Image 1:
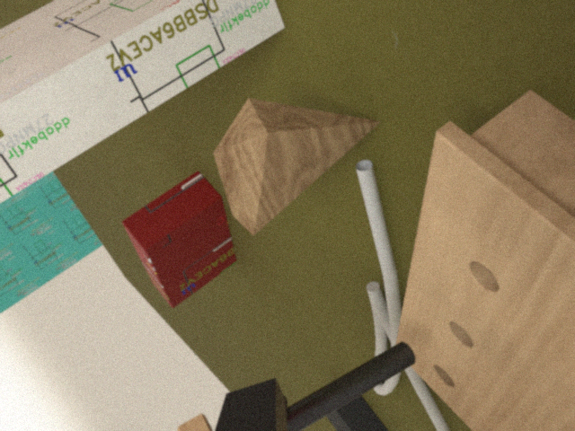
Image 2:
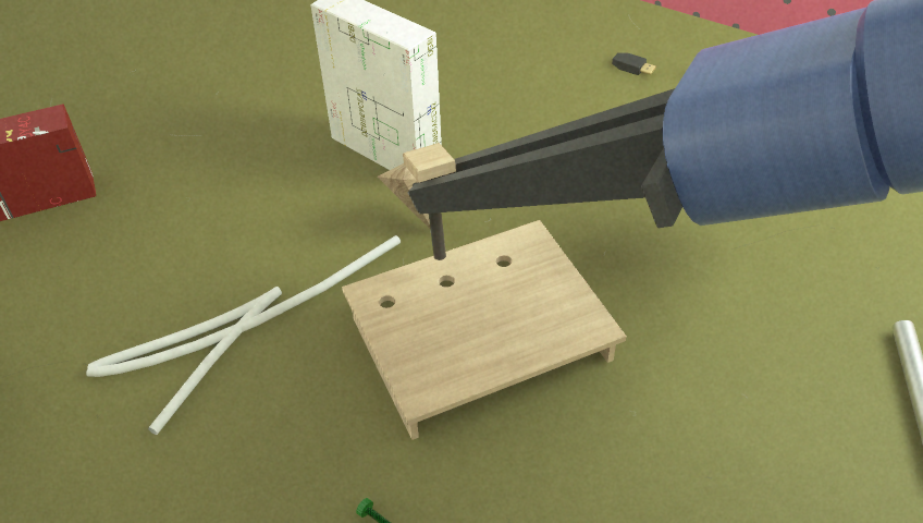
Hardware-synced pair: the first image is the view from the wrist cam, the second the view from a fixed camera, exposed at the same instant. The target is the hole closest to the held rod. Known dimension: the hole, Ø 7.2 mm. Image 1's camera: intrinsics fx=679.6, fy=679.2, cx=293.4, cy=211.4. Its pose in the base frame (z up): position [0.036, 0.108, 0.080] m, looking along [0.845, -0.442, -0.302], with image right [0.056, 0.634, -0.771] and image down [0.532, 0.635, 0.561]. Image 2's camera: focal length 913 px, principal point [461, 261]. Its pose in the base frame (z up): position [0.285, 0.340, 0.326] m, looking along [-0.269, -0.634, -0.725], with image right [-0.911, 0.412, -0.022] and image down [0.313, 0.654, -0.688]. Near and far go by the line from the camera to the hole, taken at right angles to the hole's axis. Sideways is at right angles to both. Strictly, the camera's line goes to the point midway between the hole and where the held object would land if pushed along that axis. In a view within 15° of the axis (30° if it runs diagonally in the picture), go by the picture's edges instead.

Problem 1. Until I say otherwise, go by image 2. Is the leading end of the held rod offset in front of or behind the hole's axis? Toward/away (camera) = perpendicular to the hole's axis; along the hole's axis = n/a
Behind

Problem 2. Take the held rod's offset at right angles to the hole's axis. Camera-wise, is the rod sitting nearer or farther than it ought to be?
farther

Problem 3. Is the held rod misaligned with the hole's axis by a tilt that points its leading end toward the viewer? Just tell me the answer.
Yes

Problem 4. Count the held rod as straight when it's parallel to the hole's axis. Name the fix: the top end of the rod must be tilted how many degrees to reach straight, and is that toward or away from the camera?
10 degrees toward the camera

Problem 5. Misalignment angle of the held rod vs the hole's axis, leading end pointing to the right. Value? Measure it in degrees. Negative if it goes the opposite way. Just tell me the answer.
+3

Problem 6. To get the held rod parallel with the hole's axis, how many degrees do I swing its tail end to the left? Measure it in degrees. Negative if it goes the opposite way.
-3

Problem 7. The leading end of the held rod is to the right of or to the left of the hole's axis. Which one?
Left

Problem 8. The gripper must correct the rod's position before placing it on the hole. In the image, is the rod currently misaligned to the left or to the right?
To the left

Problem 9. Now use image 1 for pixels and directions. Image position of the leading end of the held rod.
[409, 351]

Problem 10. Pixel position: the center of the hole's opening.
[460, 334]

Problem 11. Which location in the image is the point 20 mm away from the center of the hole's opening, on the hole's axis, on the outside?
[396, 391]

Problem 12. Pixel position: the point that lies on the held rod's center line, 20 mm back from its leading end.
[333, 395]

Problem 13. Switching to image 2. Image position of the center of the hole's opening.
[446, 280]

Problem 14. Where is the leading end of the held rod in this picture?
[440, 257]

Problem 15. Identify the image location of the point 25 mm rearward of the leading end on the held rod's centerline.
[434, 210]

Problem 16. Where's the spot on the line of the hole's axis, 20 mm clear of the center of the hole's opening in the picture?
[444, 249]

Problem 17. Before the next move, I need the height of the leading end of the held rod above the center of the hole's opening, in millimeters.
11

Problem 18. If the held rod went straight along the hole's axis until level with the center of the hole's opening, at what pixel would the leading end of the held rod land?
[441, 274]

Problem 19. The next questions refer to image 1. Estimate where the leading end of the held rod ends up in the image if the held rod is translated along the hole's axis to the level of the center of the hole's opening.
[444, 321]

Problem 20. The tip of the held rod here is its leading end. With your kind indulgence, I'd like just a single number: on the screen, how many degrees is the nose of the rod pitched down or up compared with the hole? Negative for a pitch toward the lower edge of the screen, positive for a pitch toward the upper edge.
-10°

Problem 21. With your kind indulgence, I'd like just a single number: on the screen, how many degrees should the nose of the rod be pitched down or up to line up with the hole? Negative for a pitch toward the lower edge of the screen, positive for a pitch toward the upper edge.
+10°

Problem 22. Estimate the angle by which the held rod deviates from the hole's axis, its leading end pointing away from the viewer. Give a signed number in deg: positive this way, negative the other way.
-1
